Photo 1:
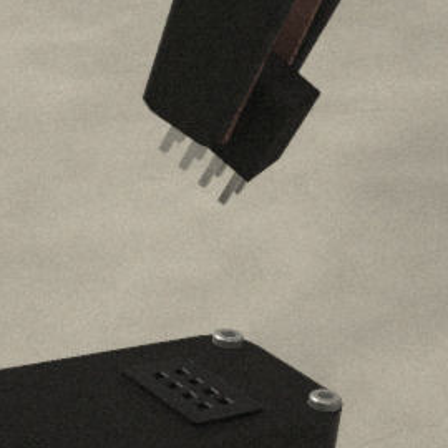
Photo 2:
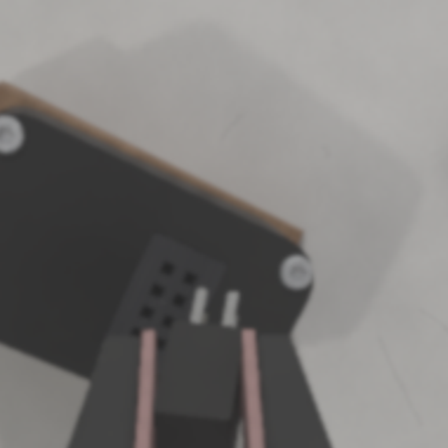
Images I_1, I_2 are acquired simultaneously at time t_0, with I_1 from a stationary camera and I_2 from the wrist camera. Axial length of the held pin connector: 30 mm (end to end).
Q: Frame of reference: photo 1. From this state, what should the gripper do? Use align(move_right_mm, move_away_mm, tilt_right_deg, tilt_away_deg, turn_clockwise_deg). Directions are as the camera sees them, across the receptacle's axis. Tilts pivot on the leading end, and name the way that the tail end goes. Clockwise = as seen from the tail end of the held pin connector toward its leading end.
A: align(3.4, -7.0, -17, 27, 25)
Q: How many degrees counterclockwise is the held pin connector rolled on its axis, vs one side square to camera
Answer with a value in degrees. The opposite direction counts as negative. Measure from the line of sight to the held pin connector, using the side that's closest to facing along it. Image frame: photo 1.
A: -16.3
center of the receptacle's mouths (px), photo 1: [191, 387]
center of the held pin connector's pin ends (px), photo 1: [200, 170]
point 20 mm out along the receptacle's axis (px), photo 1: [202, 296]
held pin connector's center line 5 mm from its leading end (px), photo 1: [210, 153]
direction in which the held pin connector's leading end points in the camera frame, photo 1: [-0.51, 0.58, 0.64]
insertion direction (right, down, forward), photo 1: [-0.18, 0.92, 0.36]
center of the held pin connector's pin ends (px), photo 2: [216, 329]
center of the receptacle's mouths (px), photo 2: [163, 307]
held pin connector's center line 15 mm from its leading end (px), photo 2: [204, 392]
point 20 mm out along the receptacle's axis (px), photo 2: [173, 331]
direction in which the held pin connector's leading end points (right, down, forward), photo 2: [0.12, -0.71, 0.69]
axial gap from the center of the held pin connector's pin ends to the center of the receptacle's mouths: 43.7 mm
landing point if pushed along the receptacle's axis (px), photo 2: [185, 277]
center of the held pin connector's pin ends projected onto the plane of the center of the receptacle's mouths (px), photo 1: [176, 372]
